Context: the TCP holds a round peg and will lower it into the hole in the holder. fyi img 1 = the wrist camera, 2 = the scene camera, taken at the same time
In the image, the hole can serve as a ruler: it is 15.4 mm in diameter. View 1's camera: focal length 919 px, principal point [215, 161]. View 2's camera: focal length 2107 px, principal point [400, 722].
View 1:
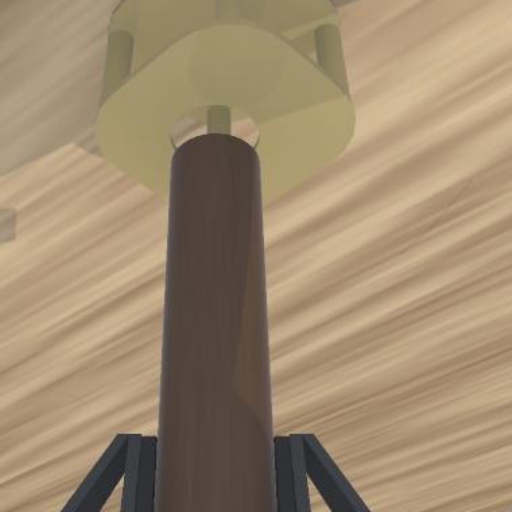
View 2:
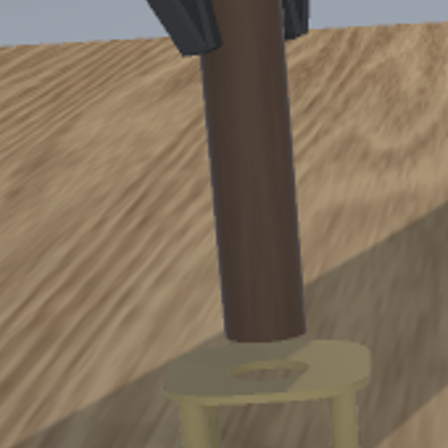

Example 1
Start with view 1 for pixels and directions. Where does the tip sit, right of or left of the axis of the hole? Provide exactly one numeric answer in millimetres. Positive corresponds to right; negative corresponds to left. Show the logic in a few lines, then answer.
Tip at [215, 166], hole at [214, 138]
Gap along the axis ≈ 6.8 mm
Pushed straight in, it lands at [215, 138]
Its miss has a component of 0.6 px right
Scale that way ≈ 5.78 px/mm
Offset = 0.6 / 5.78 = 0.1 mm
So: 0.1
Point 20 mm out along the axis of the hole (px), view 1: [214, 225]
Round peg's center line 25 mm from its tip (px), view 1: [215, 285]
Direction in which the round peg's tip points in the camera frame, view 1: [0.00, -0.70, 0.71]
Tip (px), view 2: [265, 333]
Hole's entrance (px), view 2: [268, 370]
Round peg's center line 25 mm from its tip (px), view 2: [254, 194]
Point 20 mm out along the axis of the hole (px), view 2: [259, 261]
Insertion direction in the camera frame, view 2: [0.06, 0.92, 0.39]
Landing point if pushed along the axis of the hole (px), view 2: [268, 369]
